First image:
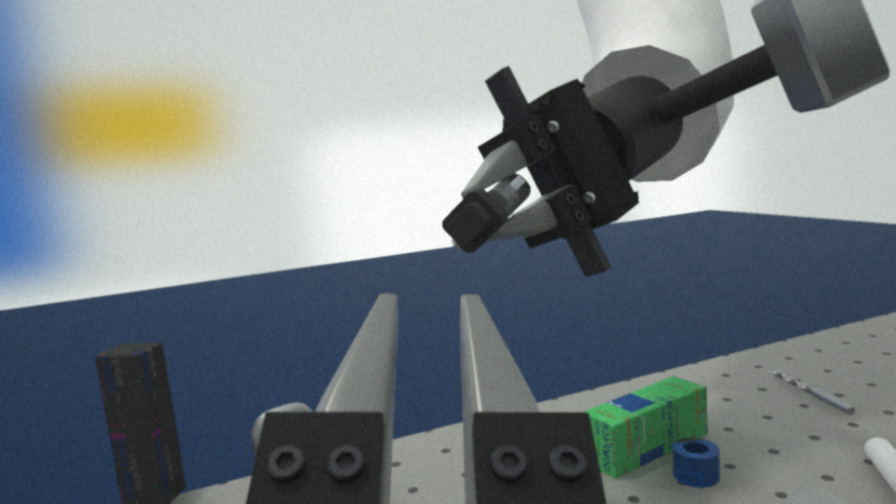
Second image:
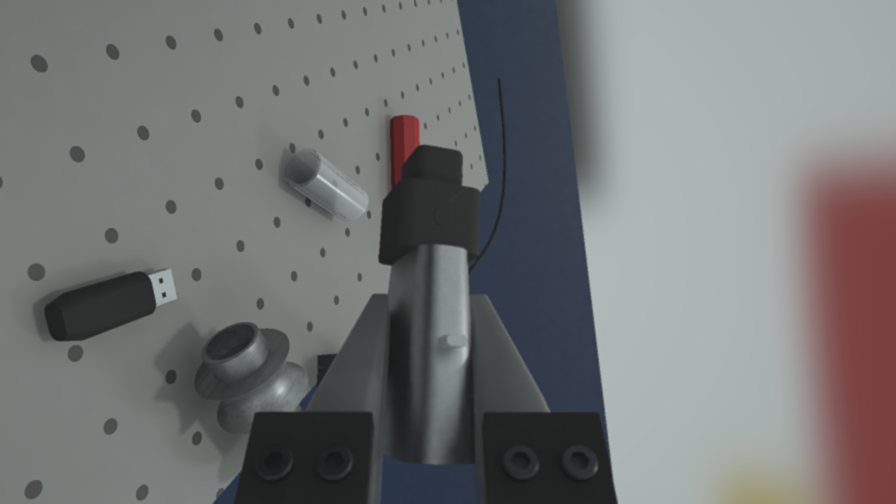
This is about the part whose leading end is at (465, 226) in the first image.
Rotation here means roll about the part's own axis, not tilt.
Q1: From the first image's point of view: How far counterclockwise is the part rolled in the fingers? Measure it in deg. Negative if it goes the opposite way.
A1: 18

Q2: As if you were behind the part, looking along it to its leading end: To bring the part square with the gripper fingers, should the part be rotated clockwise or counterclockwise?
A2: counterclockwise
